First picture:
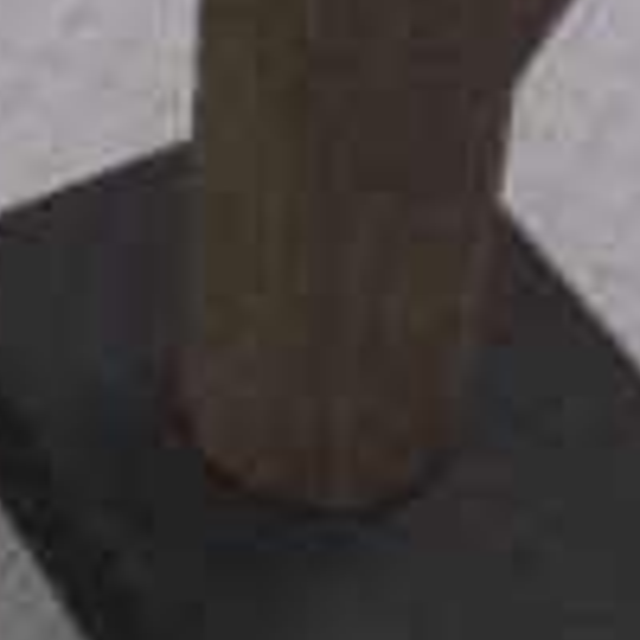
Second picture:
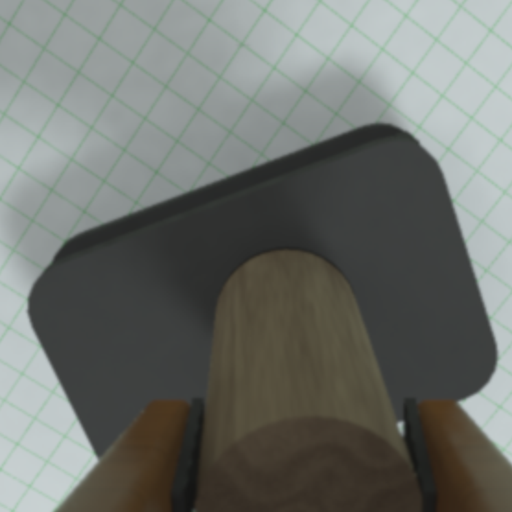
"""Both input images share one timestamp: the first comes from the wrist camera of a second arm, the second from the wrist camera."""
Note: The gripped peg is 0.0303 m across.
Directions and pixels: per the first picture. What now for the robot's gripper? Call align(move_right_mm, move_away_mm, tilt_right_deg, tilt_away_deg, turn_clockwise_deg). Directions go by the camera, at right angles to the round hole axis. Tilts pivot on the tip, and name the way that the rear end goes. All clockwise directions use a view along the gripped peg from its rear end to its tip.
align(0.0, 0.1, 0, 0, 0)
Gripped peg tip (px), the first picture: (324, 392)
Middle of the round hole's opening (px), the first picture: (323, 403)
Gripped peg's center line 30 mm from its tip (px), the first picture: (342, 204)
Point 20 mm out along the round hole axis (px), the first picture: (335, 281)
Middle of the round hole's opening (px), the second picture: (286, 316)
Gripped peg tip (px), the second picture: (286, 319)
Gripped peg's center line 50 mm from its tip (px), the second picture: (297, 415)
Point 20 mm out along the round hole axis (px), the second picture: (290, 348)
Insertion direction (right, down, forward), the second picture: [-0.05, -0.35, 0.94]
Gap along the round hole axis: 2.0 mm
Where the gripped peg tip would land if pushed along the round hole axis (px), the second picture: (286, 316)
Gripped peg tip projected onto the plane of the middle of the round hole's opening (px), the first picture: (323, 403)
